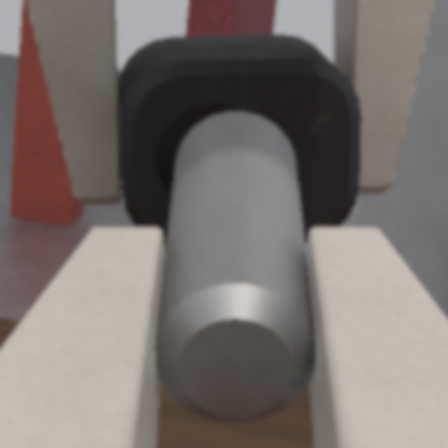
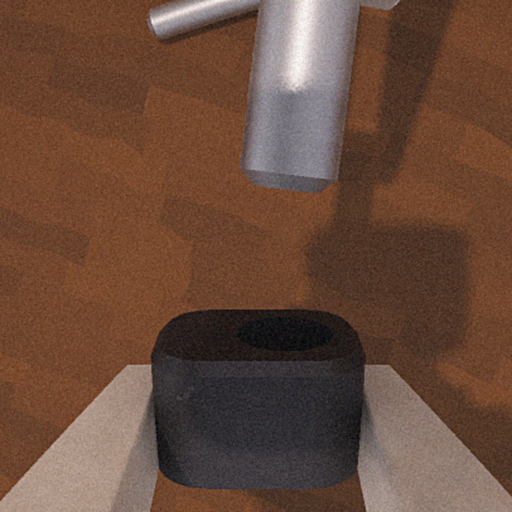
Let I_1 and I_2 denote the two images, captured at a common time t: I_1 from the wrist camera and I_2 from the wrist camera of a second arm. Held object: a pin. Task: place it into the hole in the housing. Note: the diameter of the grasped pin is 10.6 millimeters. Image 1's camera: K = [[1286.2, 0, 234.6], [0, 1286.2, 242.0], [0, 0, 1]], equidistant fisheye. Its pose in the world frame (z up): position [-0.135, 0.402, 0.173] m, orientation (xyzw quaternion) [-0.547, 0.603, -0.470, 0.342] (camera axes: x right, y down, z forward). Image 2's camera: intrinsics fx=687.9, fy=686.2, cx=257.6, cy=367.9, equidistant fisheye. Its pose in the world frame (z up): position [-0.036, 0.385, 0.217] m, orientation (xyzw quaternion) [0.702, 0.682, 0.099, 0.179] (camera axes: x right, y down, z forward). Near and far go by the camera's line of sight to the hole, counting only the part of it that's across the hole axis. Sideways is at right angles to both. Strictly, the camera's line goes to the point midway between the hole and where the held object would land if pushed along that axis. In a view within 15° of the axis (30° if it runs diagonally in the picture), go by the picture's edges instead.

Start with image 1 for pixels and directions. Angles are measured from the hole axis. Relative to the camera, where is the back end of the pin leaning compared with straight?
Away from the camera
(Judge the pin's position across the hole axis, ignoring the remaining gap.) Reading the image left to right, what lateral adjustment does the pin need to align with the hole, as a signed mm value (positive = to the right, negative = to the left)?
-2 mm
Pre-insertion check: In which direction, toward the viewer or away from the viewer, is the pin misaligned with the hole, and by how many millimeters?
Toward the viewer, 4 mm
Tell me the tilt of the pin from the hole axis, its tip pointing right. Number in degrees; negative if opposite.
+9
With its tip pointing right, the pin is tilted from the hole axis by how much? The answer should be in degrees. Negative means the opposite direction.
+9
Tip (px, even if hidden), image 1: x=235, y=161
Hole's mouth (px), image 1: x=212, y=158
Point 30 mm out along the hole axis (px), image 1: x=249, y=253
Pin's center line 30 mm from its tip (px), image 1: x=235, y=322
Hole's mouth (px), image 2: x=285, y=333
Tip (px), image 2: x=286, y=188
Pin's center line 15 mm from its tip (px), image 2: x=303, y=53
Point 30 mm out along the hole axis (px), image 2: x=287, y=83
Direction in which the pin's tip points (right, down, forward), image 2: [-0.12, 0.95, 0.30]
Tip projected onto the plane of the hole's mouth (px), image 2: x=284, y=347
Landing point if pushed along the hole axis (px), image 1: x=214, y=114
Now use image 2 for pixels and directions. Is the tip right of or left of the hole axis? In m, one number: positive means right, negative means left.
0.000
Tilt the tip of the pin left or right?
Right
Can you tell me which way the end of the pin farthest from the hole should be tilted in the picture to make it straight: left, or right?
Left
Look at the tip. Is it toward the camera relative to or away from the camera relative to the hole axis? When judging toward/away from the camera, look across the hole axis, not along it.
Toward
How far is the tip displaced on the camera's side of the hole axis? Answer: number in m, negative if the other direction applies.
+0.005
